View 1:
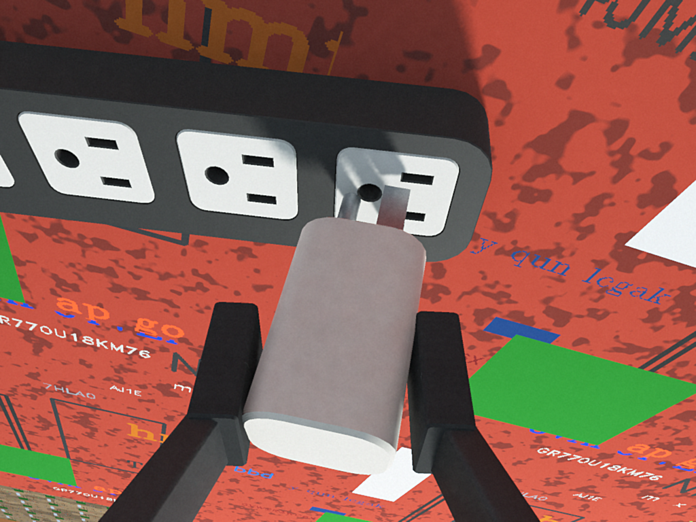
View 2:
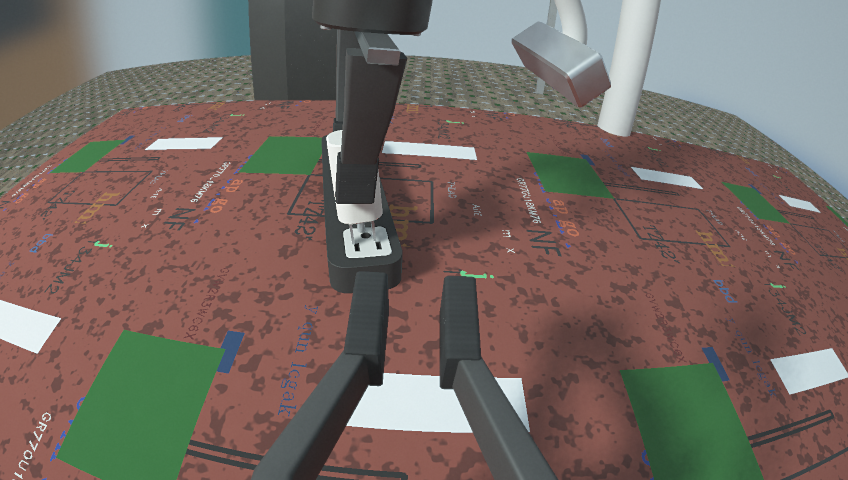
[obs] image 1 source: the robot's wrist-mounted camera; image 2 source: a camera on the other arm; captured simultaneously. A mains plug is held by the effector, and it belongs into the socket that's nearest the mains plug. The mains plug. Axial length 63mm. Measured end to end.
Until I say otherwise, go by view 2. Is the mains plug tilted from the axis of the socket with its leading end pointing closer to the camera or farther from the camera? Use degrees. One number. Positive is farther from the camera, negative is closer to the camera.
-5
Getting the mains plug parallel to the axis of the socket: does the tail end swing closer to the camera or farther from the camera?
closer
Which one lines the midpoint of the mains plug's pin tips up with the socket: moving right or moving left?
right
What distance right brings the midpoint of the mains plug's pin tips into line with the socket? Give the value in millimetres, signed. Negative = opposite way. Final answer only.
2.4
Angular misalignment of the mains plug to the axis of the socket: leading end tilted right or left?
right
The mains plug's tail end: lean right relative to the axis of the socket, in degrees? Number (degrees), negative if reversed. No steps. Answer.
-6
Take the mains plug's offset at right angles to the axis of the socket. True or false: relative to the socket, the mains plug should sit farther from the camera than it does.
False
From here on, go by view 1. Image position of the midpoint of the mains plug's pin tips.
[375, 201]
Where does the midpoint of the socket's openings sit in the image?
[392, 195]
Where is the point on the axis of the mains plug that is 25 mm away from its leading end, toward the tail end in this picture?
[355, 283]
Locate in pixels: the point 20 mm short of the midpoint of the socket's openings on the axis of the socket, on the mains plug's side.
[387, 255]
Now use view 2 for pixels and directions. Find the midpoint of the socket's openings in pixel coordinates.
[366, 241]
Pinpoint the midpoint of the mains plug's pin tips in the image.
[362, 236]
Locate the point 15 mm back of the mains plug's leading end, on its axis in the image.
[359, 214]
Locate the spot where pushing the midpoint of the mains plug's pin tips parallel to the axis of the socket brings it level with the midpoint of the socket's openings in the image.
[362, 237]
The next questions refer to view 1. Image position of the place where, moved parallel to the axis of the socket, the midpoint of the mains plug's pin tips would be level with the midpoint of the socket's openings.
[375, 199]
